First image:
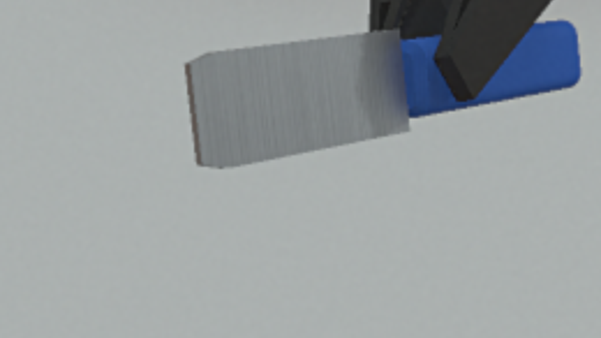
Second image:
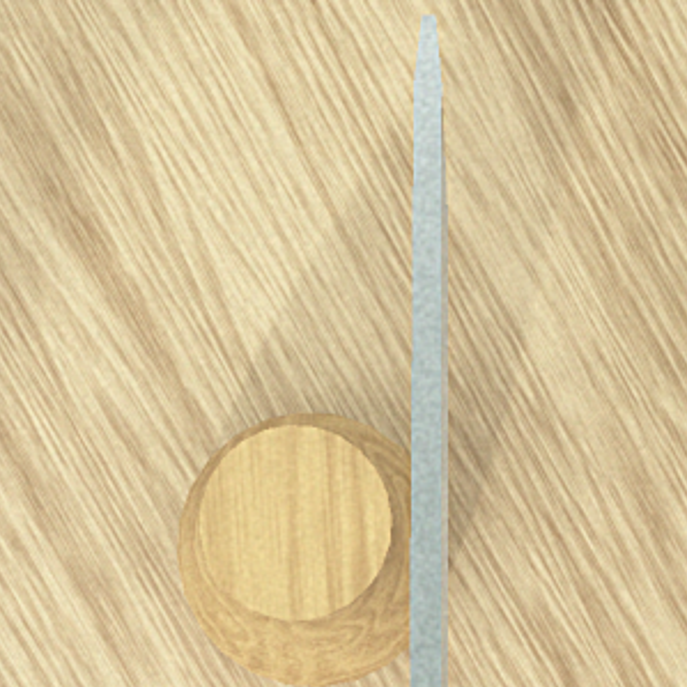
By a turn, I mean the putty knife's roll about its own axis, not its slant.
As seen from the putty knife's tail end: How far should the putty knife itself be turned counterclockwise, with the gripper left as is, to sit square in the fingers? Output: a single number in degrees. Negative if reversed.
-4
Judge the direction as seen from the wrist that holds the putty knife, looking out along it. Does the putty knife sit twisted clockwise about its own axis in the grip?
No
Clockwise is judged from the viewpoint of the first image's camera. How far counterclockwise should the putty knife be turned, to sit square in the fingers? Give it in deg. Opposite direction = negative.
4
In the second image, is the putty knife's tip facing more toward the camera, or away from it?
Away
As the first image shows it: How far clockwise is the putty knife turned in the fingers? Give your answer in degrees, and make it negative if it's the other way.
4
